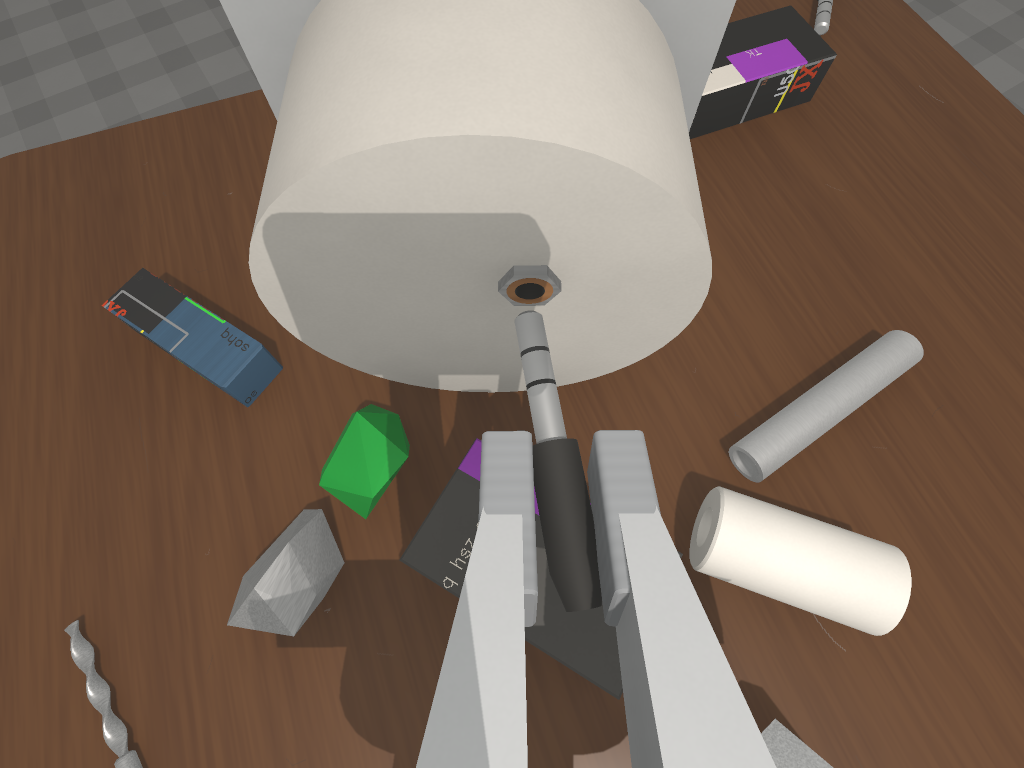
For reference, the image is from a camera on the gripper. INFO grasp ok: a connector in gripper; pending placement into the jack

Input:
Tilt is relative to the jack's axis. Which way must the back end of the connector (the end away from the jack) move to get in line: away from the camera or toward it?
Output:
Toward it
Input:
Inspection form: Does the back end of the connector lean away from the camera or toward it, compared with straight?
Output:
The back end leans 4° away from the camera.
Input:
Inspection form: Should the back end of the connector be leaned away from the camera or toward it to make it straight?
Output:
The back end should be leaned 4° toward the camera.
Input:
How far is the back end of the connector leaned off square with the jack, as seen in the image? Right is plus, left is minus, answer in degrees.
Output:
9°
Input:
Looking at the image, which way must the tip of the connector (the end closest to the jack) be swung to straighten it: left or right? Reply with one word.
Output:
right
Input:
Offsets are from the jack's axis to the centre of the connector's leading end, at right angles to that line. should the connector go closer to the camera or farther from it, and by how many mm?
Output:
closer to the camera, 4 mm
